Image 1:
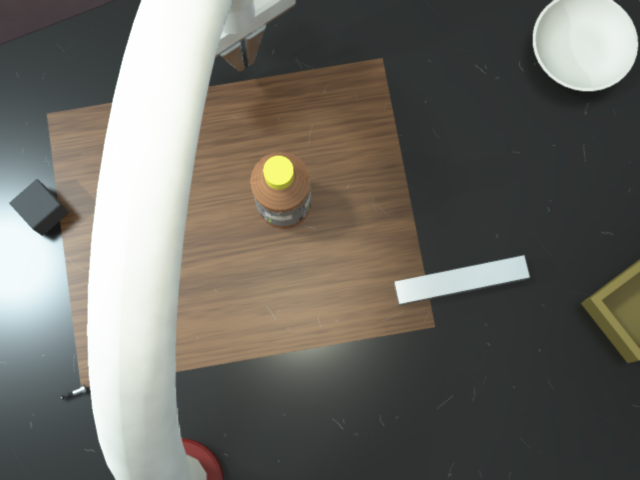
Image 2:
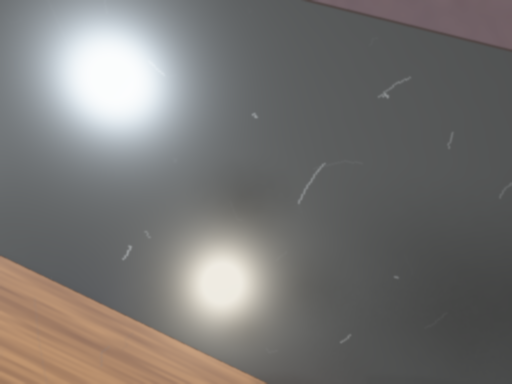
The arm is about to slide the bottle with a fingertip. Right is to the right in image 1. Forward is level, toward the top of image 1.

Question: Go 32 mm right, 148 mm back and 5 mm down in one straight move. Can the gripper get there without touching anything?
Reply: No
